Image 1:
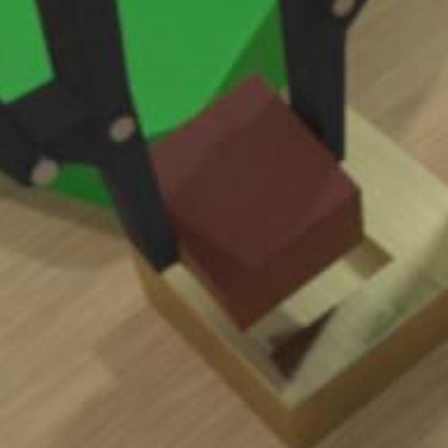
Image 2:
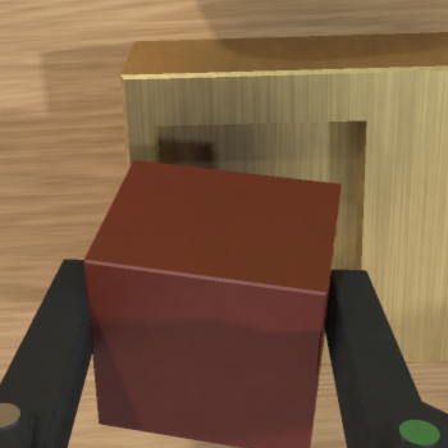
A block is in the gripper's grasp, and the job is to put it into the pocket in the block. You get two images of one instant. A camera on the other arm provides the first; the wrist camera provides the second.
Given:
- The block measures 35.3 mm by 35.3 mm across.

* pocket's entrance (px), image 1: (280, 255)
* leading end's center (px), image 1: (257, 231)
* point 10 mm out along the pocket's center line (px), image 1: (276, 230)
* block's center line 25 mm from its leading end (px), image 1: (241, 184)
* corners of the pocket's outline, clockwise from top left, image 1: (167, 252), (290, 167), (395, 258), (269, 354)
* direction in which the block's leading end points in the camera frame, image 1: [0.07, 0.27, 0.96]
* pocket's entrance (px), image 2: (260, 219)
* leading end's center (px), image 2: (233, 253)
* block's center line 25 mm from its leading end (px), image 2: (205, 351)
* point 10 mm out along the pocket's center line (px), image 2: (262, 243)
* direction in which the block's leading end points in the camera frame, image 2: [0.20, -0.54, 0.82]
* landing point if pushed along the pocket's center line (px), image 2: (233, 219)
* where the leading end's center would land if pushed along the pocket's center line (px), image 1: (263, 267)
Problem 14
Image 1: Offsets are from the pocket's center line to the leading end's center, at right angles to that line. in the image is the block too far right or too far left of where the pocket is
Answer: too far left
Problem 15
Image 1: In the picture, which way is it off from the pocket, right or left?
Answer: left
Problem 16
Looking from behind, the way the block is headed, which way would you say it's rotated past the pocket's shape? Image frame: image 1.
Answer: Clockwise.
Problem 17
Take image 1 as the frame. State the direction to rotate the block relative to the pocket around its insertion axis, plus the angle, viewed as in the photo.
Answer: counterclockwise, 3.7°
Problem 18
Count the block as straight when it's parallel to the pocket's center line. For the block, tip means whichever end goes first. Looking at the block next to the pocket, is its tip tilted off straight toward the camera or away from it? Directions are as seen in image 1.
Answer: Its tip is tilted off away from the camera.
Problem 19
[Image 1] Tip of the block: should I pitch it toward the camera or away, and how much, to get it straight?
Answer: Toward, 14.6°
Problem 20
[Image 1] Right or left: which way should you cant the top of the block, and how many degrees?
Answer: Right, 3.1 degrees
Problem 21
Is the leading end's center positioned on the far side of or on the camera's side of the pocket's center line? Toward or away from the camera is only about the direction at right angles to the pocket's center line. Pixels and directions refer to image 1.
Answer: camera's side
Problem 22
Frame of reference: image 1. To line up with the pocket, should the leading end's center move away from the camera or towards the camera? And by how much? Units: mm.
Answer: away, 2.7 mm
